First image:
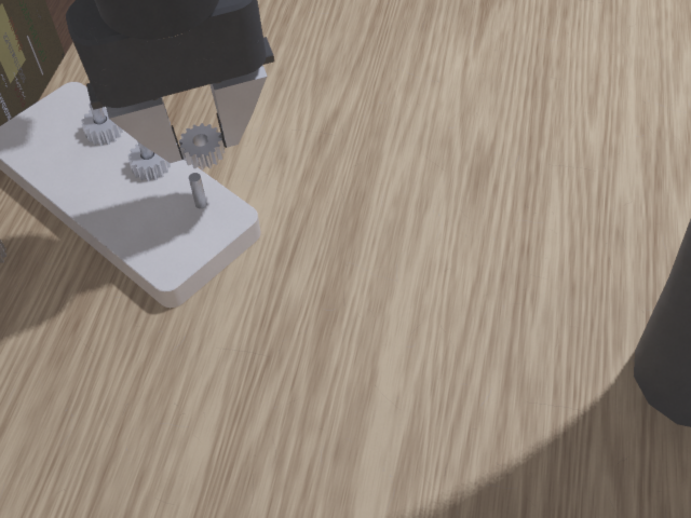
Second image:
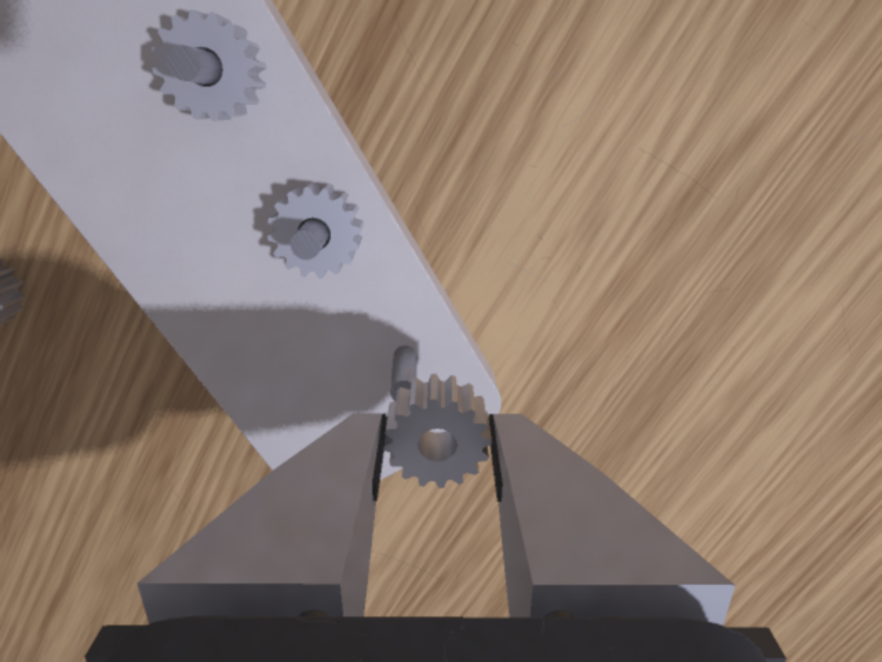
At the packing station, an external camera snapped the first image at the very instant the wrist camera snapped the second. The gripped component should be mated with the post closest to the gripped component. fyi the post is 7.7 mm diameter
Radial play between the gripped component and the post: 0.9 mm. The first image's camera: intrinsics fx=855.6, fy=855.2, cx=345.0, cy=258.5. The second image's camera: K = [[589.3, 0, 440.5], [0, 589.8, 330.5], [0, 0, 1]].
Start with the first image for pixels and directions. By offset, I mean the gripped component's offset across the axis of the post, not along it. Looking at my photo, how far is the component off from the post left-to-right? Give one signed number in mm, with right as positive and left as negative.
+9 mm
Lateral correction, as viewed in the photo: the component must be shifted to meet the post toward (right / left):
Left
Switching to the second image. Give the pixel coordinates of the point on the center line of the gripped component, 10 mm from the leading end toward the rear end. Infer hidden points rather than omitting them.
[437, 440]
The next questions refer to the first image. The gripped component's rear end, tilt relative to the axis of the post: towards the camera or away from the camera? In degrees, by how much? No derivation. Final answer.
5° towards
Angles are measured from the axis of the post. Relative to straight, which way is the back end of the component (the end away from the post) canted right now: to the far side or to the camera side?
Camera side
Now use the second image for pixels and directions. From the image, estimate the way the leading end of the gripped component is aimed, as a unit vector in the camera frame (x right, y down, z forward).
[0.00, -0.43, 0.90]
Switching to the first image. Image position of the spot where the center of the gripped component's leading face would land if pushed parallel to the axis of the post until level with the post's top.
[208, 171]
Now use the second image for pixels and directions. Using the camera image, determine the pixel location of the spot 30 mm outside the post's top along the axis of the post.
[401, 449]
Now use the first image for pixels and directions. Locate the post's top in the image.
[194, 177]
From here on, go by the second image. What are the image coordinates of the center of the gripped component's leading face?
[437, 417]
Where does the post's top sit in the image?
[403, 392]
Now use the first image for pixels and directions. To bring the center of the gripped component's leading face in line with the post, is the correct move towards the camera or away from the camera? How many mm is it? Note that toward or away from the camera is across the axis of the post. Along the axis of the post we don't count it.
2 mm towards
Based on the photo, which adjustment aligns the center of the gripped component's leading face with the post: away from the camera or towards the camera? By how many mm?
2 mm towards
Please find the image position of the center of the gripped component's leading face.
[204, 152]
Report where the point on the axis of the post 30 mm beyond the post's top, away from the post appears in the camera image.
[186, 143]
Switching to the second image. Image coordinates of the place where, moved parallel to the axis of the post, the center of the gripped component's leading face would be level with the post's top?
[435, 387]
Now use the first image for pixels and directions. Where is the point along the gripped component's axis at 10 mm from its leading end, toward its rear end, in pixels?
[201, 142]
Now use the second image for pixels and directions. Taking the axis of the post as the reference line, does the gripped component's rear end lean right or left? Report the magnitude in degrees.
2° left
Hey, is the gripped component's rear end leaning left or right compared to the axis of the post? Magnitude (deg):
2° left
